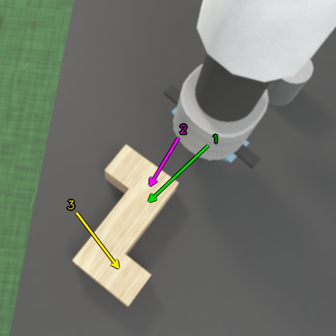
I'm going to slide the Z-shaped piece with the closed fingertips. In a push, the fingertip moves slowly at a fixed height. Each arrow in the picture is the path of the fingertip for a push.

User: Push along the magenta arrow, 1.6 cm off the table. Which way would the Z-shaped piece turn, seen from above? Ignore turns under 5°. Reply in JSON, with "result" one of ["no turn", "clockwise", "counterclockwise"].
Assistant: {"result": "no turn"}
